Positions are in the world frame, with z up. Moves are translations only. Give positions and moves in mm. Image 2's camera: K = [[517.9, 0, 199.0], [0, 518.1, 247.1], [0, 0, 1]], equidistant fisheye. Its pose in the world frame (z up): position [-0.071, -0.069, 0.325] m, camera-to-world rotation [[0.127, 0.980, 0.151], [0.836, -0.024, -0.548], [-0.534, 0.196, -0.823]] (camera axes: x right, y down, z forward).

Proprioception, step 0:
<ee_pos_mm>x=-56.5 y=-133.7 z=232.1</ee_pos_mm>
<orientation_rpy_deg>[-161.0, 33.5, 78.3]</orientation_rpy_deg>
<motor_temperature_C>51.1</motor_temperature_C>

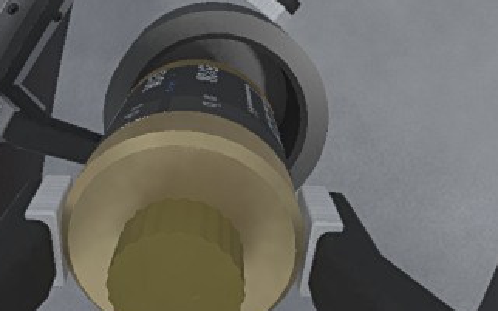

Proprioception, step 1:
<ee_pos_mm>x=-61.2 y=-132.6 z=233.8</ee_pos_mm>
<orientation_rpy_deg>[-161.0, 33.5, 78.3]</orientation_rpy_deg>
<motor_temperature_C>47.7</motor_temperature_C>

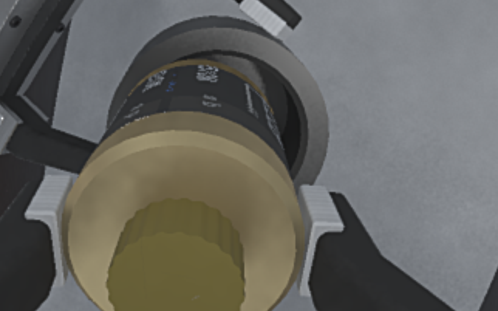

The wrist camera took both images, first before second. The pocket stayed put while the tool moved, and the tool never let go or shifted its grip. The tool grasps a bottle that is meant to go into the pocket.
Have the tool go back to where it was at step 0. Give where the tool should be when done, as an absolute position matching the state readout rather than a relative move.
x=-56.5 y=-133.7 z=232.1
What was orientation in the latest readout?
[-161.0, 33.5, 78.3]
